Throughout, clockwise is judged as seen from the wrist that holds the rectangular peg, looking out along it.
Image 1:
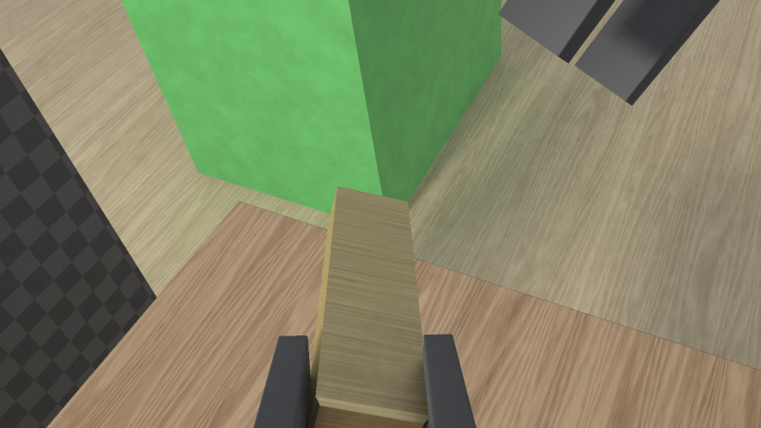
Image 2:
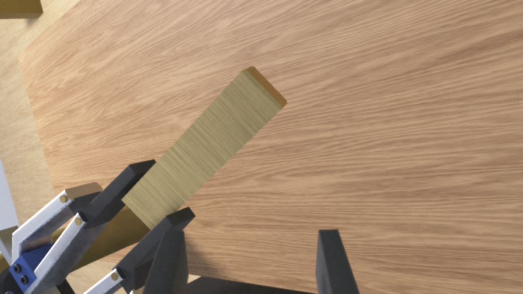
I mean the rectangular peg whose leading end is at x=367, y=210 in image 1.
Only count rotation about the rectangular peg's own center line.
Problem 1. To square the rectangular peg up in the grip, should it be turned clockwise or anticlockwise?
anticlockwise

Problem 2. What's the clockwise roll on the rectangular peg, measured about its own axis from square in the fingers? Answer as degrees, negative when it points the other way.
+14.2
